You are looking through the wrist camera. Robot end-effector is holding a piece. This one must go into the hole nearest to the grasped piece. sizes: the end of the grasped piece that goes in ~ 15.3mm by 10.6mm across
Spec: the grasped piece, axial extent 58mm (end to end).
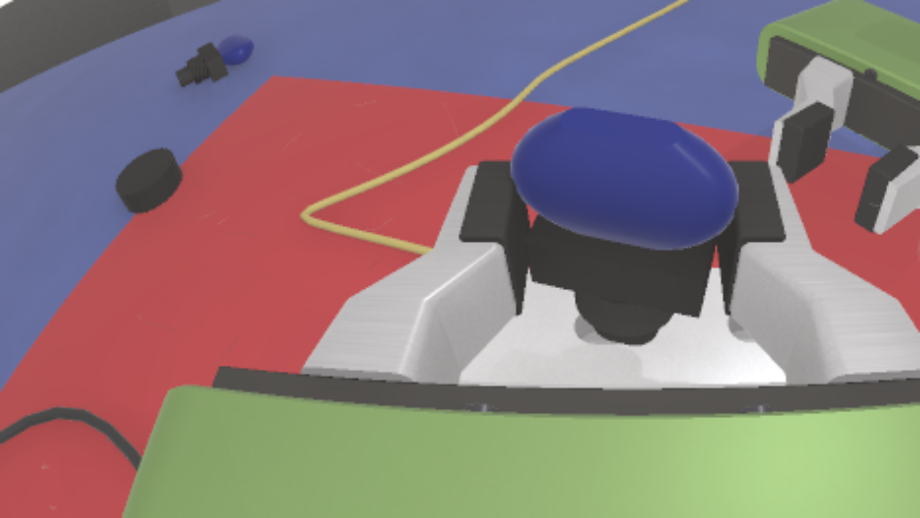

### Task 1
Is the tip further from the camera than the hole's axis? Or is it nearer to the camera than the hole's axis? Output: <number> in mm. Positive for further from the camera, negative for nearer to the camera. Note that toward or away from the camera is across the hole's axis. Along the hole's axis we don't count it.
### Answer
-7.8

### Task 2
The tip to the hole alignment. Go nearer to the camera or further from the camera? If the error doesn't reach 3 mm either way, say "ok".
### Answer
further

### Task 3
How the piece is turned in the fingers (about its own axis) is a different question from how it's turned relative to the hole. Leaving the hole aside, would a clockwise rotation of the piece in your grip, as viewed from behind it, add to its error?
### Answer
Yes

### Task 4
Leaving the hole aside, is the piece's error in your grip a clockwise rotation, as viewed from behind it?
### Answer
Yes

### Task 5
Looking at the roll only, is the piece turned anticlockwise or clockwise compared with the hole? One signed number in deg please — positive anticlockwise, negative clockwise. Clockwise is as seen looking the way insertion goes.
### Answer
-15

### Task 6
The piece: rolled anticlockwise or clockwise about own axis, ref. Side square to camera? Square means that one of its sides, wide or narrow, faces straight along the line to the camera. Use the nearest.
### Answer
clockwise

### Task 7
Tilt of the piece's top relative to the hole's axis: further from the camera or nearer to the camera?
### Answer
nearer

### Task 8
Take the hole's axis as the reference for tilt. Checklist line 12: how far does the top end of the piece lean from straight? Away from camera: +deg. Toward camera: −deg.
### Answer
-4°

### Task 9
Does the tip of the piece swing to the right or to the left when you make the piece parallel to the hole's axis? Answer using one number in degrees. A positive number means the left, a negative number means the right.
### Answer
1

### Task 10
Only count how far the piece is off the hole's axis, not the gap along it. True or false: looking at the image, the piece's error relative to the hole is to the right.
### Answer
True

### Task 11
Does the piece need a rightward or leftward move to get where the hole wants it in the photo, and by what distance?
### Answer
Leftward, 4.7 mm

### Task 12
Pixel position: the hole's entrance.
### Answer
(606, 325)

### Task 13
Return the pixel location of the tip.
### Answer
(626, 324)

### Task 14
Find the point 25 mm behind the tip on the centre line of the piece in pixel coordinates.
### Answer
(624, 257)

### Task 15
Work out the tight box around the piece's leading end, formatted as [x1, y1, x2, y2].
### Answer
[594, 304, 657, 345]

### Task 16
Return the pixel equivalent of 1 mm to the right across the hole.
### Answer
4.0

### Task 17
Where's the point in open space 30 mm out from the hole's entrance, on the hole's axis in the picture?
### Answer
(601, 242)

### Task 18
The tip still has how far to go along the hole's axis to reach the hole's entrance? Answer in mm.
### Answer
10.8 mm

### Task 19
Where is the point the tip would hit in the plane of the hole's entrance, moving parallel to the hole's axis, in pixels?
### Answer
(626, 350)

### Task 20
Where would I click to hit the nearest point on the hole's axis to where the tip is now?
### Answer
(604, 298)

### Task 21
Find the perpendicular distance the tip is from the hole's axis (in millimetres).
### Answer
9.1
